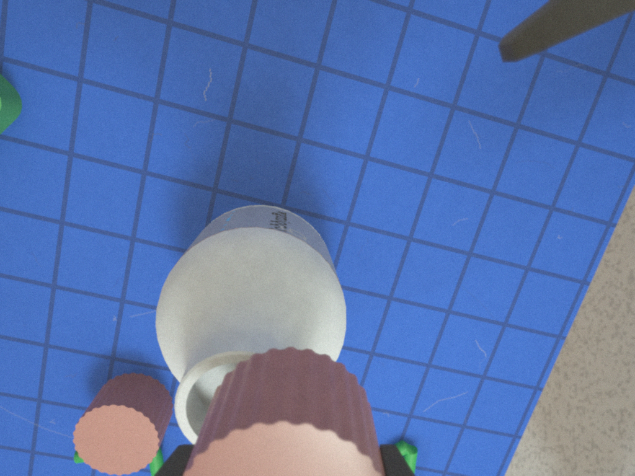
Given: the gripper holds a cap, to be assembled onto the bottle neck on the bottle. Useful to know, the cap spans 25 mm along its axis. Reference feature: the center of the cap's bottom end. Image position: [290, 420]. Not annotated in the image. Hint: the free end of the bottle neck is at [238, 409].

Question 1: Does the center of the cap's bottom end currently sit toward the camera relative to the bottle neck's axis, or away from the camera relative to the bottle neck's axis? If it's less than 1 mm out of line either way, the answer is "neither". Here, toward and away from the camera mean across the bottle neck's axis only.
Toward
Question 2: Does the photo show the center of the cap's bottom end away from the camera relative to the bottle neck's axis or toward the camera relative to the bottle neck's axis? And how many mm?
3.9 mm toward
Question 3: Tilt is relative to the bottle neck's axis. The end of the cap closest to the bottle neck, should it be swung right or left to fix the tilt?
It should be swung left.
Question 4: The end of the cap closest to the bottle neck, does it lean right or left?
It leans right.
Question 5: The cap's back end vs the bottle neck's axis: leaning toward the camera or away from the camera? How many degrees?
0°
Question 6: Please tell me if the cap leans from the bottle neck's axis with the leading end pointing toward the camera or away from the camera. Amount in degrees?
0°
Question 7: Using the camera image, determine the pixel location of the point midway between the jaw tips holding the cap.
[287, 456]
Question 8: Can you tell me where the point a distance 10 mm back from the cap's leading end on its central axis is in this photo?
[288, 451]
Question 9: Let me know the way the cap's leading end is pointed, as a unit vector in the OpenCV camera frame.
[0.00, -0.25, 0.97]
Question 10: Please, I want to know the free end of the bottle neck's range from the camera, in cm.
11.7 cm
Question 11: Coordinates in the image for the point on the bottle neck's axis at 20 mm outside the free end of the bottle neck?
[228, 471]
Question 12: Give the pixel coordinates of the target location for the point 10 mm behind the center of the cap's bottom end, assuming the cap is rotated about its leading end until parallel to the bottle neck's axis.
[291, 451]
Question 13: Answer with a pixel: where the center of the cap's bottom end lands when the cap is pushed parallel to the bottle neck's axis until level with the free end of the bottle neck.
[290, 398]
